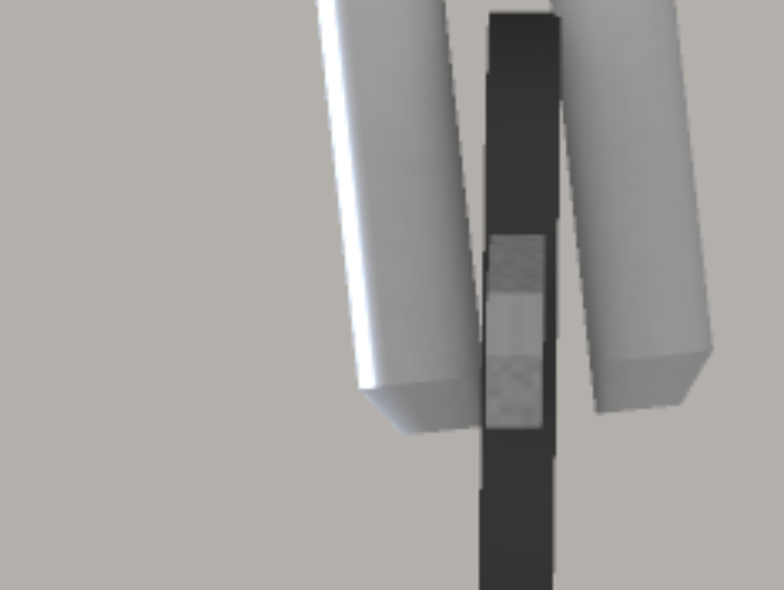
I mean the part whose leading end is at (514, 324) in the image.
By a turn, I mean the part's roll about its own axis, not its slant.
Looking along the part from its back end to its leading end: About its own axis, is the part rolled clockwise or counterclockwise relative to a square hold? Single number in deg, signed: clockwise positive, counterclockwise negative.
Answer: -7

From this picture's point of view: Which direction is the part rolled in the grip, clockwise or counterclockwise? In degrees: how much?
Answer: clockwise, 7°

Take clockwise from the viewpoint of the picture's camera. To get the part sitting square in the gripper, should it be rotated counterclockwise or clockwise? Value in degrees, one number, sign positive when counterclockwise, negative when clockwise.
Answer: 7
